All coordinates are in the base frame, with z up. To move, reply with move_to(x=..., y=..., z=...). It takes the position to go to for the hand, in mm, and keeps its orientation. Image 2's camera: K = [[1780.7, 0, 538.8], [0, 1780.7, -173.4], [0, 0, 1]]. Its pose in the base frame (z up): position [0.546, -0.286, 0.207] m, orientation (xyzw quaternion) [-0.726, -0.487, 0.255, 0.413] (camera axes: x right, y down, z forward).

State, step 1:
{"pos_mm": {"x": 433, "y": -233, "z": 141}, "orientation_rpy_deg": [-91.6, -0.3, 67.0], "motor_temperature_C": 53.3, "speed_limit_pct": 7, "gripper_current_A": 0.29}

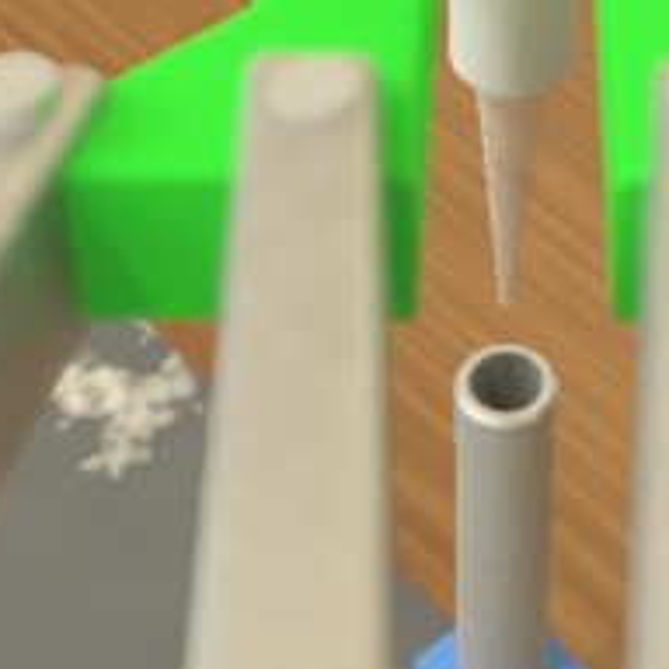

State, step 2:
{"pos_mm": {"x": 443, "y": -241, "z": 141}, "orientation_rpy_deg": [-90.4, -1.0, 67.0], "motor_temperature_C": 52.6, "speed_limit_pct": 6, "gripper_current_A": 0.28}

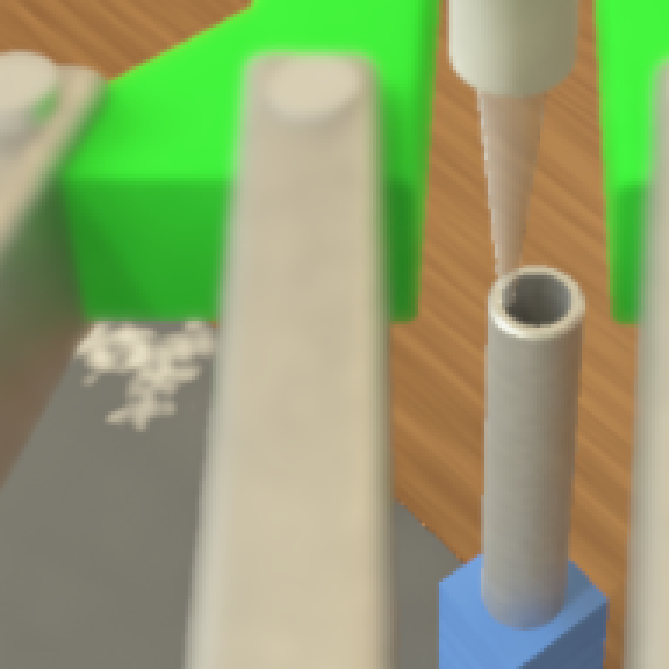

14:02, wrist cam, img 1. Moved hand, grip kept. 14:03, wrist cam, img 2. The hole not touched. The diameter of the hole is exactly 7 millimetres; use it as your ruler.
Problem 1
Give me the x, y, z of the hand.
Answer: {"x": 443, "y": -241, "z": 141}

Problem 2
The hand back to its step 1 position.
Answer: move_to(x=433, y=-233, z=141)

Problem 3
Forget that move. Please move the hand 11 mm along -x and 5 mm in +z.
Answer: move_to(x=432, y=-241, z=146)

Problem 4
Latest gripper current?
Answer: 0.28 A
